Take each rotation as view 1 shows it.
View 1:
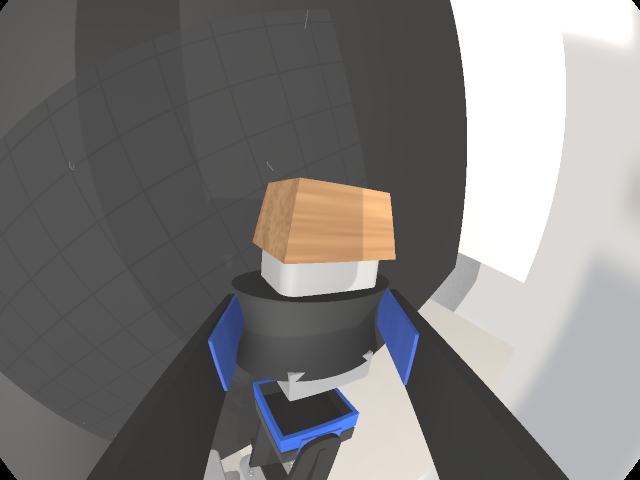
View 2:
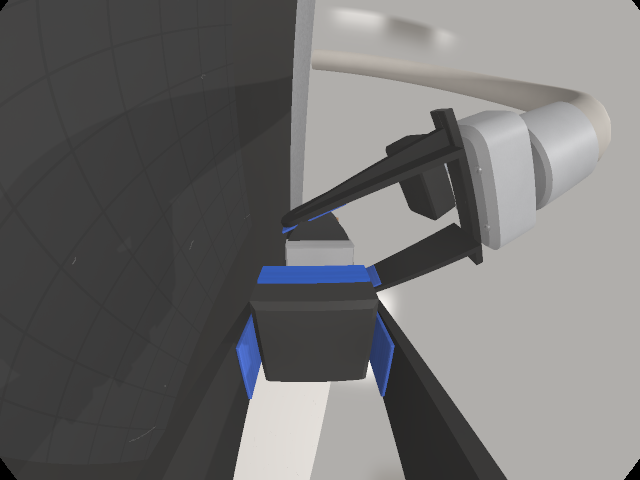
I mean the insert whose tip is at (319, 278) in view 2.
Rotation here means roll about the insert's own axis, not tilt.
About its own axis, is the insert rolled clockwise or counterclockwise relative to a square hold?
Counterclockwise
